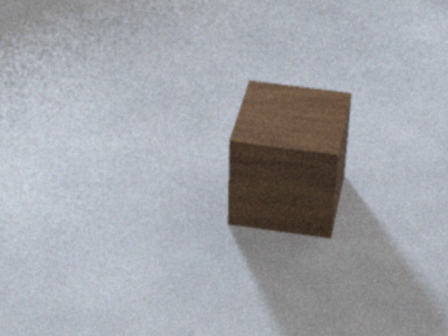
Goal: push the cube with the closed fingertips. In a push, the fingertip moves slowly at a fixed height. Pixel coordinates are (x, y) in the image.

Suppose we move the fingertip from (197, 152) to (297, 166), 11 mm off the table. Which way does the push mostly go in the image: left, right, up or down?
right

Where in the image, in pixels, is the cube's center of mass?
(289, 158)

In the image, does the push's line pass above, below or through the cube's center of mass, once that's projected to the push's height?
Above it

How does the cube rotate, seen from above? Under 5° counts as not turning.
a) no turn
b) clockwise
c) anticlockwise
b
